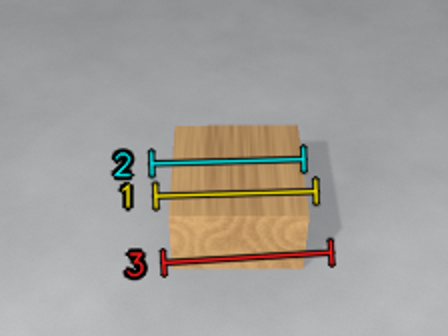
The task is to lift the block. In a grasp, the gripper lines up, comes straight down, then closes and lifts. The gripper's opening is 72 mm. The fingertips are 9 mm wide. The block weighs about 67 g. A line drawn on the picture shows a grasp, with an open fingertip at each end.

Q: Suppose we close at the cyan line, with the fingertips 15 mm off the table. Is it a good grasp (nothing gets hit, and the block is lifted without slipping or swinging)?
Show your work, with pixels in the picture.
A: Open fingertips: (151, 163) and (303, 159)
Way in: clear.
The fingers overlap it by 16 mm from their tips.
Width at the pads: 56 mm
Once gripped, the pads press on it head-on.
Weight: about 67 g
Center of mass: (236, 195), 25 mm horizontally from the middle of where it's gripped
The pads can hold that.
Answer: Yes.
